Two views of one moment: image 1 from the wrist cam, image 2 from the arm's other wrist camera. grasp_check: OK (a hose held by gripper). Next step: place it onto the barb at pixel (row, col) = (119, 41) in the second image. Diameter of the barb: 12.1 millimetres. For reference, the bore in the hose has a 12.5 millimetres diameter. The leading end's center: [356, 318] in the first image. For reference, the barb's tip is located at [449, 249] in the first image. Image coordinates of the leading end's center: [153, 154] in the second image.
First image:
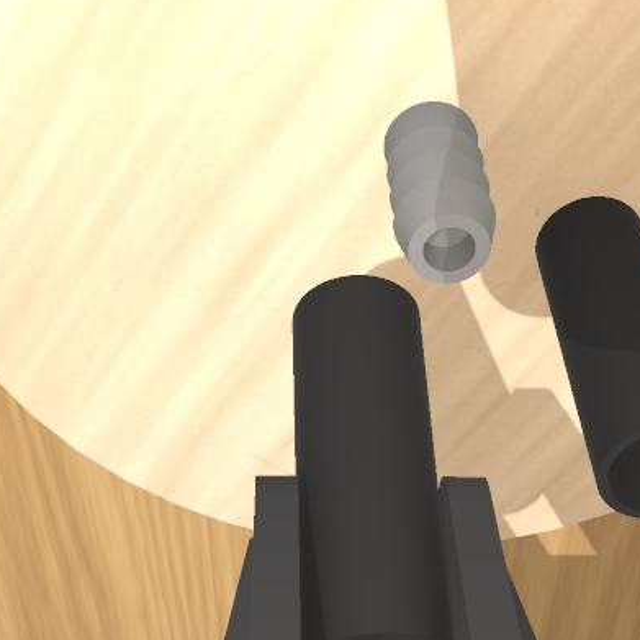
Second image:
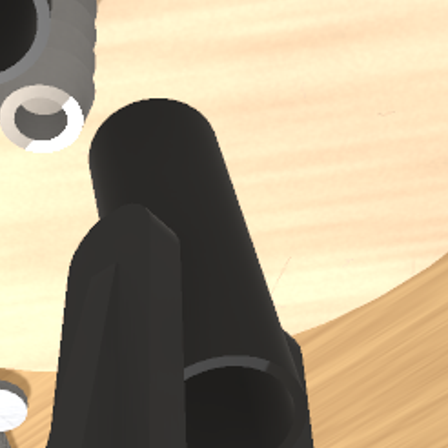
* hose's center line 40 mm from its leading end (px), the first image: [375, 624]
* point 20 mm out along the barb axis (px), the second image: [32, 236]
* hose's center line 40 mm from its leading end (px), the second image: [214, 384]
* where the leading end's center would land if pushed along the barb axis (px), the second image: [152, 138]
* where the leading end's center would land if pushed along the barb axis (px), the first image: [354, 303]
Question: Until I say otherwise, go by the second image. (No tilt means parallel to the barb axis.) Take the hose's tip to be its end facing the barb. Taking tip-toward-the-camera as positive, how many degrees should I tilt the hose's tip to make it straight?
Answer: 7 degrees
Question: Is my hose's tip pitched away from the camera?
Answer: Yes.
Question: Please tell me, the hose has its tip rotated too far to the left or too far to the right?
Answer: Too far to the left.
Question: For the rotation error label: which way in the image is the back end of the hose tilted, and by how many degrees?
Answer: Right, 7°
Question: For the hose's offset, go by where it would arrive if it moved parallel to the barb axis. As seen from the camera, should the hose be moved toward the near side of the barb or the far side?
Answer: near
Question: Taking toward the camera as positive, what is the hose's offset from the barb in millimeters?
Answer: -2.3 mm
